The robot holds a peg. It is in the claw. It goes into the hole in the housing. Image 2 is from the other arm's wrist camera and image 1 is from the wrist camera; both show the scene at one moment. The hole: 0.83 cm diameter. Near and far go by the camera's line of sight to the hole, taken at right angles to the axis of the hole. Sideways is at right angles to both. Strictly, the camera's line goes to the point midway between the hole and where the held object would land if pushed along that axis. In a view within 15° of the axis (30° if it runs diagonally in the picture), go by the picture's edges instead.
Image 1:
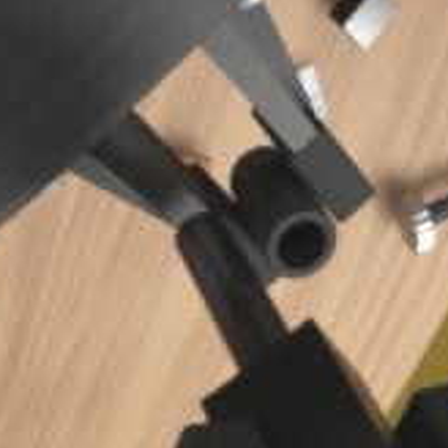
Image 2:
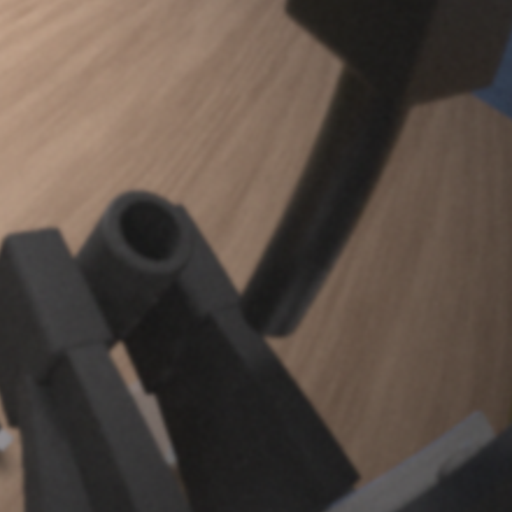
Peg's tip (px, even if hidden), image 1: (198, 231)
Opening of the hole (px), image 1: (302, 245)
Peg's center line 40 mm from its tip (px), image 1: (310, 440)
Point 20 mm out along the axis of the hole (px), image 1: (344, 319)
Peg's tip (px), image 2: (267, 314)
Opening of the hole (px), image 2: (150, 230)
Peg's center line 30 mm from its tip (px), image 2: (384, 67)
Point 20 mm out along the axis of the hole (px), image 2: (233, 101)
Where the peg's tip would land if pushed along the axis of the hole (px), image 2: (263, 318)
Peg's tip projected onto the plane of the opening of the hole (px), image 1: (197, 229)

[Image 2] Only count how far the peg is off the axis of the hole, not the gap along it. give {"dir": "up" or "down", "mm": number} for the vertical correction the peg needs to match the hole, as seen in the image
{"dir": "up", "mm": 17}

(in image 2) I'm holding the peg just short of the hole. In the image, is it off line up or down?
down

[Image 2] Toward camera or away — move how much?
2 mm toward the camera.

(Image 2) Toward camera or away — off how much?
2 mm away from the camera.

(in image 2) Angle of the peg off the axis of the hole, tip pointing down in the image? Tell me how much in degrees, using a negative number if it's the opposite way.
12.1

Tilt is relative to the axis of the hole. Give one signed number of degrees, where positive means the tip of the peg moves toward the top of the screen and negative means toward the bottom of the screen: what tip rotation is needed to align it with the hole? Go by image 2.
12.1
